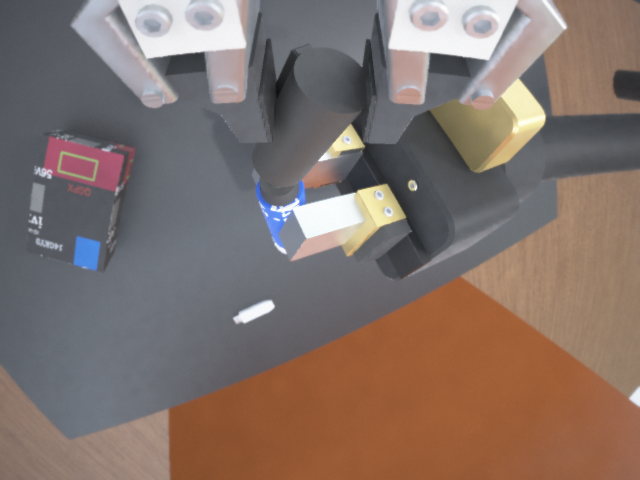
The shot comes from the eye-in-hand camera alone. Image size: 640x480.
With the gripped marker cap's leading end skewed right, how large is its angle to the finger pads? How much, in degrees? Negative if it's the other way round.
-21
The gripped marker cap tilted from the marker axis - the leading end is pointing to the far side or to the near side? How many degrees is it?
Far side, 8 degrees
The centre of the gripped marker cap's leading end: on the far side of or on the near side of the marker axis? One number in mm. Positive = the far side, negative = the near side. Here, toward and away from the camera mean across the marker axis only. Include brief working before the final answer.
Leading end at (280, 160), marker at (276, 172)
Gap along the axis ≈ 13.7 mm
Pushed straight on, it lands at (284, 180)
Its miss has a component of 8.9 px to the near side
Scale that way ≈ 2.55 px/mm
Offset = 8.9 / 2.55 = 3.5 mm
Answer: -3.5
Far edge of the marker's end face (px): (275, 167)
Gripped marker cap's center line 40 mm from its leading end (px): (331, 82)
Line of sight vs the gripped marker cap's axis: 30 degrees
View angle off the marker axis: 29 degrees
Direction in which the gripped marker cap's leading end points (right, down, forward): [-0.37, 0.26, 0.89]
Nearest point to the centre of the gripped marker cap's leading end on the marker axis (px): (271, 152)
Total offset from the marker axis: 4.2 mm
